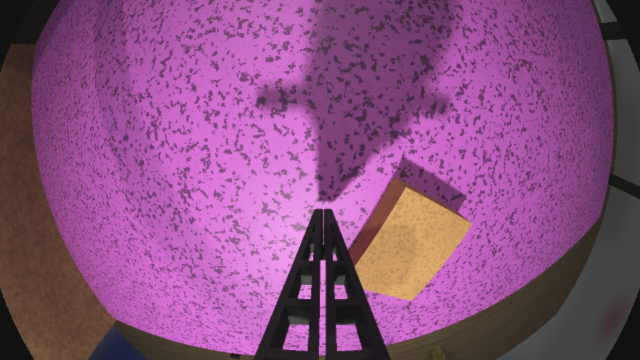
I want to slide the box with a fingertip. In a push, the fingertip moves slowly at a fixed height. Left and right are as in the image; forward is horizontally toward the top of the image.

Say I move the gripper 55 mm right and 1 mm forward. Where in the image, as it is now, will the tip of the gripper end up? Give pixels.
[402, 212]

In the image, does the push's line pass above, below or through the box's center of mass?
Above it

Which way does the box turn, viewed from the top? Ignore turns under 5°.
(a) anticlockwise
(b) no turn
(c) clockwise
c

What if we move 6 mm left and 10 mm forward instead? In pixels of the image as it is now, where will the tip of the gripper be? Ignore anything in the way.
[314, 200]

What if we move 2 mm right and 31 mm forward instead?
[326, 170]
